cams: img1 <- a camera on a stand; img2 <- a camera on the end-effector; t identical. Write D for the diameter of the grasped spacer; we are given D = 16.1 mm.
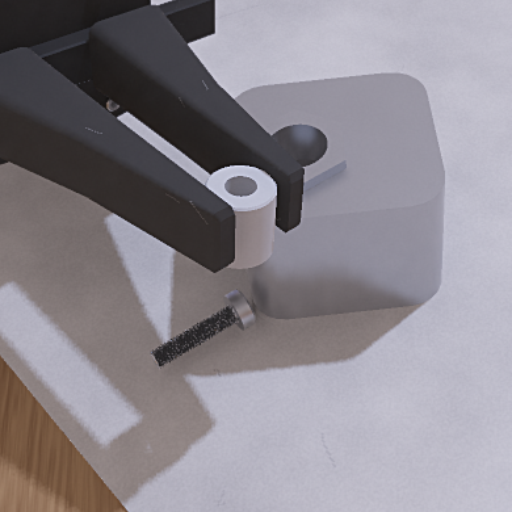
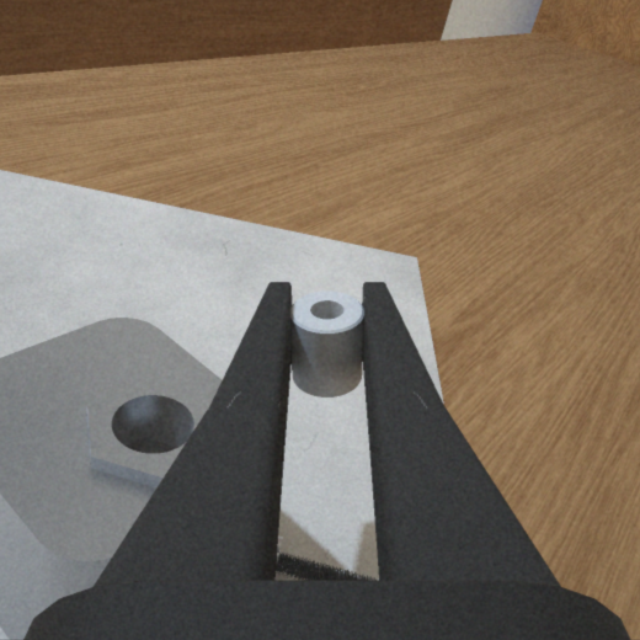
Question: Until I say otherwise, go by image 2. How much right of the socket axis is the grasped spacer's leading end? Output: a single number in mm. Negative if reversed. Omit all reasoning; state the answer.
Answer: 34.4
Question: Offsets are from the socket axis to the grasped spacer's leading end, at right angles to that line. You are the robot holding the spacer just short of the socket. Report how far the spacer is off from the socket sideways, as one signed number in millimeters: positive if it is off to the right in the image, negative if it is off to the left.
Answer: +34.4 mm
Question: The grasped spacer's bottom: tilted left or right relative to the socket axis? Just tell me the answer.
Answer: right
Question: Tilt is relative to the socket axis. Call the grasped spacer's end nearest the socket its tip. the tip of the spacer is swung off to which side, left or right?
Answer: right
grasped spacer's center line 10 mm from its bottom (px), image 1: (240, 212)
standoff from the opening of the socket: 5.4 mm
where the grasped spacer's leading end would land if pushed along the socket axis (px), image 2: (322, 391)
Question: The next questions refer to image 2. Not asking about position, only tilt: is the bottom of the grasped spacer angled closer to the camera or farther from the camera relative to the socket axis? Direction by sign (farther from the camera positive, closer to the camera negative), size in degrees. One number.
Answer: 1
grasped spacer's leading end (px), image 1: (239, 245)
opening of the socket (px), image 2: (153, 423)
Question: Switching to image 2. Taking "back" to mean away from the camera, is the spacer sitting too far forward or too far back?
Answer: too far back
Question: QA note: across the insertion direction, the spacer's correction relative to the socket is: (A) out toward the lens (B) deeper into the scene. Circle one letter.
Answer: A
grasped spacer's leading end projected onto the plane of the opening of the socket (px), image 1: (242, 259)
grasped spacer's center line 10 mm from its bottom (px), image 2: (327, 338)
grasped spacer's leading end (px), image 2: (327, 373)
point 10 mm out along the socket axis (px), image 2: (158, 386)
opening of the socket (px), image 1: (297, 145)
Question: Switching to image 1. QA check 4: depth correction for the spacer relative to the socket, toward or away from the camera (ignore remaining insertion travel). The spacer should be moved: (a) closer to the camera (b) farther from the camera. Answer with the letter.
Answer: b
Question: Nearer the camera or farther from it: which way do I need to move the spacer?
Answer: Farther from it.
